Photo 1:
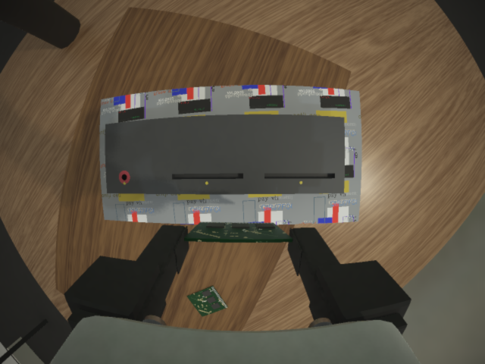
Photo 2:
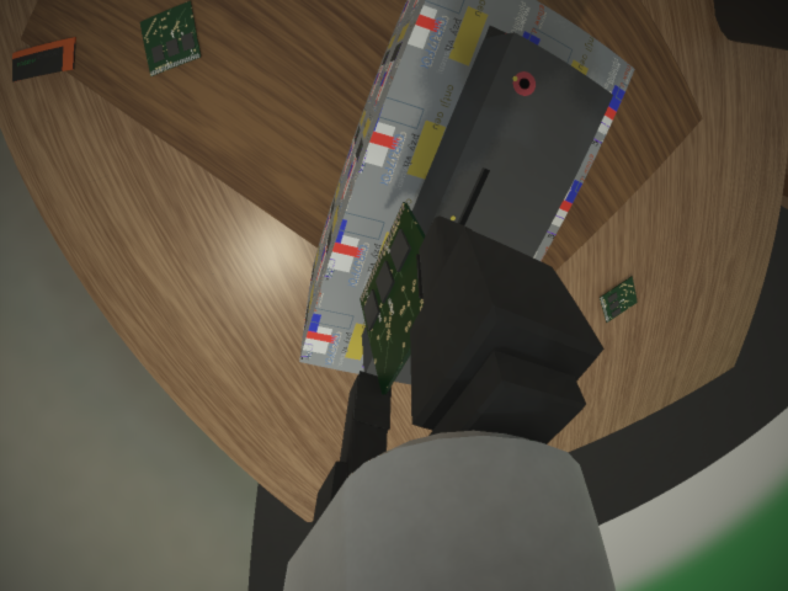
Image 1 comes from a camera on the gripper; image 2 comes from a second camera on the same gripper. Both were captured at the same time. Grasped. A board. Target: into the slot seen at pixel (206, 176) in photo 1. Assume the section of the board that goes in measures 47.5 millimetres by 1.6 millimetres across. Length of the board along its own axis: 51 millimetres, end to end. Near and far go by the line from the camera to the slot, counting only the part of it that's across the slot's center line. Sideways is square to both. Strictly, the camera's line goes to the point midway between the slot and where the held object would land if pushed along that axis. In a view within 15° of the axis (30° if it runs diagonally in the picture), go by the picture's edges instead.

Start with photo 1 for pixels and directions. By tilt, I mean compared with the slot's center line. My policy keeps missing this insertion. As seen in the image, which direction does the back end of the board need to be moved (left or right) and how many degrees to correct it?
Left, 4 degrees
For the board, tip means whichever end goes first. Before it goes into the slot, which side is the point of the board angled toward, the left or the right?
It's angled toward the left.
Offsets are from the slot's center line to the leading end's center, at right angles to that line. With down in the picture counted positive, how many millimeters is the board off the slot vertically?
30 mm
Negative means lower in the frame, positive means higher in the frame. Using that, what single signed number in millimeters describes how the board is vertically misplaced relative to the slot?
-30 mm
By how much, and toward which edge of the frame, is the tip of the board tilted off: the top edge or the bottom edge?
8° toward the bottom edge
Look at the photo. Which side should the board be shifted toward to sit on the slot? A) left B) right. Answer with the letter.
A
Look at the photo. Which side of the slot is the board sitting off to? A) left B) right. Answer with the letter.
B
